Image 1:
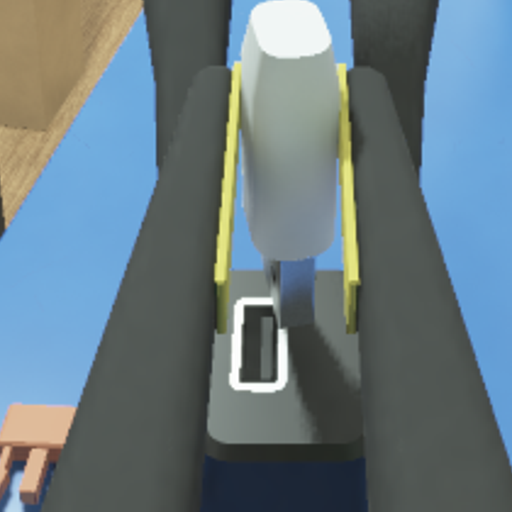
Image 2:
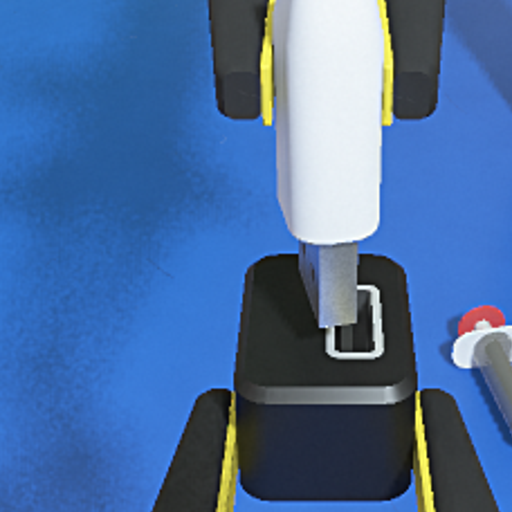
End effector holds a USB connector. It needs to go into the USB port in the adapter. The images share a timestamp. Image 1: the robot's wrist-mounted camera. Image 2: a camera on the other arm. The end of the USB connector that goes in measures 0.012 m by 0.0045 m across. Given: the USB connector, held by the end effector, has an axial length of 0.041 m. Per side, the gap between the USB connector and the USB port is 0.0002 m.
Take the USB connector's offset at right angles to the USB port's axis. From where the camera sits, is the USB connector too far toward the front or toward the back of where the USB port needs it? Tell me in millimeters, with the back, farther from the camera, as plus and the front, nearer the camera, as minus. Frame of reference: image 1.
+2.9 mm
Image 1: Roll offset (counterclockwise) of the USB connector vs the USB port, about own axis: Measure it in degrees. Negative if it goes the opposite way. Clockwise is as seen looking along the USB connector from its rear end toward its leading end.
12
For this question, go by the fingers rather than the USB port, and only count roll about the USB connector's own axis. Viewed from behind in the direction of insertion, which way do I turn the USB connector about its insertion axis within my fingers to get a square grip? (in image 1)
Clockwise
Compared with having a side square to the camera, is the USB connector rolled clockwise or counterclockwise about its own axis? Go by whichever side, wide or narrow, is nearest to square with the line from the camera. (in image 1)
Counterclockwise
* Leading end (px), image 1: [286, 290]
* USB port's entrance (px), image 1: [259, 342]
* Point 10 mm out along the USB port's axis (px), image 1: [259, 285]
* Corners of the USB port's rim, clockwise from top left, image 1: [243, 304], [279, 304], [277, 383], [238, 383]
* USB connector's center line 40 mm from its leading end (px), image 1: [290, 31]
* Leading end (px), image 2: [326, 296]
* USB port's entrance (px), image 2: [353, 320]
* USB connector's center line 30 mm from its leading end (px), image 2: [326, 67]
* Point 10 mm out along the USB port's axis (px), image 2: [354, 254]
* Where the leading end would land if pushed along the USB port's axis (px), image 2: [326, 335]
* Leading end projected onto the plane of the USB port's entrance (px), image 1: [286, 324]
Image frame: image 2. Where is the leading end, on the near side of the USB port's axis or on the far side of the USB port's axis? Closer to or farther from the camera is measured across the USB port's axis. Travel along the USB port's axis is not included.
Near side
